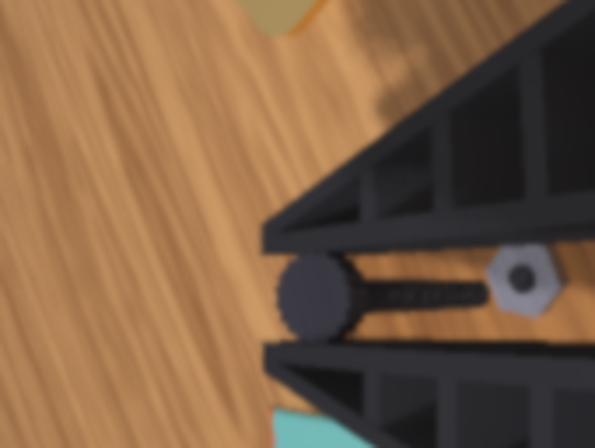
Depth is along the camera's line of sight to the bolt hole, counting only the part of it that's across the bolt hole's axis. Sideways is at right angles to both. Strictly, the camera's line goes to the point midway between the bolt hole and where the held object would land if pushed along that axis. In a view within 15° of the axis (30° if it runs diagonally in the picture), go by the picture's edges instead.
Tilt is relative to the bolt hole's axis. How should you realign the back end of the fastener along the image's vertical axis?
Tilt it down
